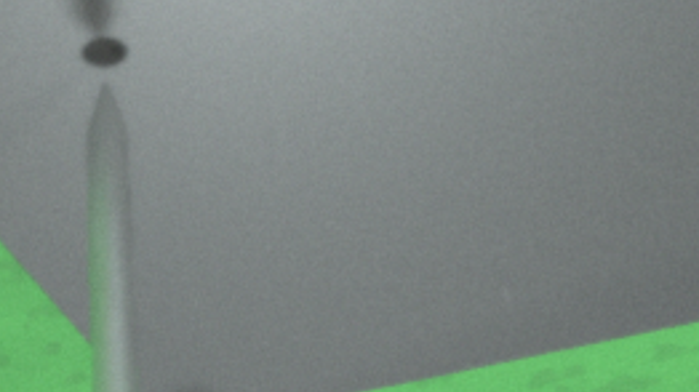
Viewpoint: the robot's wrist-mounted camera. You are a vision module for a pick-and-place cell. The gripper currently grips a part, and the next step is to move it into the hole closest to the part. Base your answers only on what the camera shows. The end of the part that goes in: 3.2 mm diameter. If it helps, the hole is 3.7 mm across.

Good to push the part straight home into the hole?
Yes. It's lined up and straight, so push it straight in.
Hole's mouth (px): (104, 52)
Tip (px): (105, 83)
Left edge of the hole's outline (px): (81, 53)
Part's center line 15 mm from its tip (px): (110, 245)
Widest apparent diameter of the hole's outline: 47 px
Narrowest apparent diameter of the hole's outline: 30 px
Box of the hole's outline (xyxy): [81, 37, 127, 67]
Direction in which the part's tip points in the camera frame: [0.00, -0.89, 0.46]
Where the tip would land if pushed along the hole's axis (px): (104, 53)
